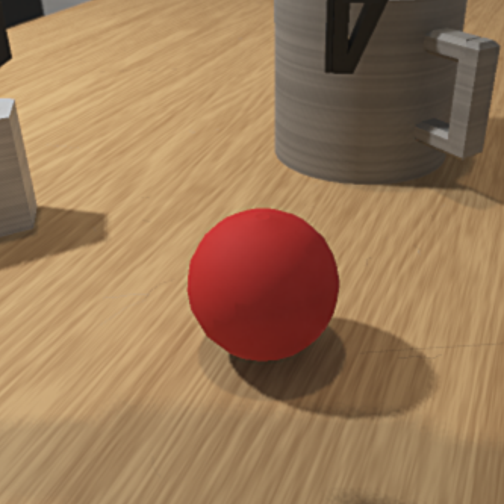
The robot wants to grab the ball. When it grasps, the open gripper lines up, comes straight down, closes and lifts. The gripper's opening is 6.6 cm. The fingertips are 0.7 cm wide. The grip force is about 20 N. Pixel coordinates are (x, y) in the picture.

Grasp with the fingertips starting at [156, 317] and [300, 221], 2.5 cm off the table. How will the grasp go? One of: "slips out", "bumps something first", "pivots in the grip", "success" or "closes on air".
success
